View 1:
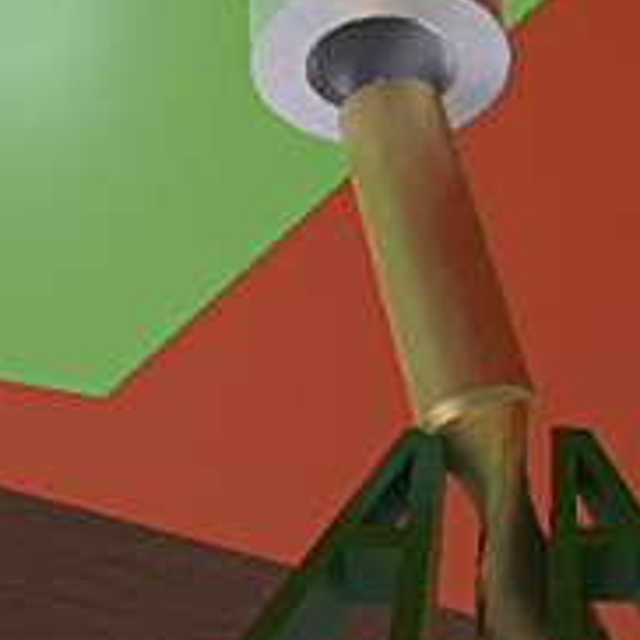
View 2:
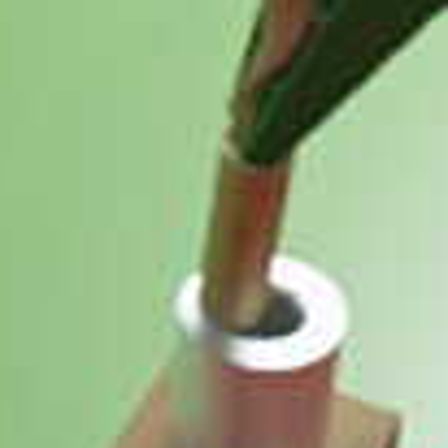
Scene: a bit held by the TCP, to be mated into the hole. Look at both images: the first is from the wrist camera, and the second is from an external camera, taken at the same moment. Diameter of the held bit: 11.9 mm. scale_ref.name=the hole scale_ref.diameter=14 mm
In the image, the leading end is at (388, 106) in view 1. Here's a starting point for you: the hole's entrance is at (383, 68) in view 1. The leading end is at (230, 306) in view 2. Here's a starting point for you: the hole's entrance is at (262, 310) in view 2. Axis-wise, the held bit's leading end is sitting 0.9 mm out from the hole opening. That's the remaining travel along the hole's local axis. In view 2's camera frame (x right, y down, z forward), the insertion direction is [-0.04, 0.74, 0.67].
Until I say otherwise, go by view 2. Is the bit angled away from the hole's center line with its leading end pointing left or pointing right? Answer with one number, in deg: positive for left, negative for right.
3
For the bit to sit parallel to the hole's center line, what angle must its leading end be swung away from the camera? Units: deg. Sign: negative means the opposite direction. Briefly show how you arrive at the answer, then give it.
If it were straight, the bit would be seen about 48° from end-on
It's seen about 40° from end-on
Its rear end leans 48 - 40 = 8° closer to the camera, so its leading end points farther from the camera
Final answer: -8
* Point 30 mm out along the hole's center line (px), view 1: (406, 314)
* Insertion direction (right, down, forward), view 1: [-0.15, -0.89, 0.43]
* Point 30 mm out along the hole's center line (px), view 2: (278, 170)
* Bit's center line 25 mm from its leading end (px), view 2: (248, 206)
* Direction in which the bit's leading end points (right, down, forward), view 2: [-0.07, 0.63, 0.77]
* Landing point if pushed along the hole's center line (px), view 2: (229, 309)
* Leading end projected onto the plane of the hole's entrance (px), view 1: (388, 100)
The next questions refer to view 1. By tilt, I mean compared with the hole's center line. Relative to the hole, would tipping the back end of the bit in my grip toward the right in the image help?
No
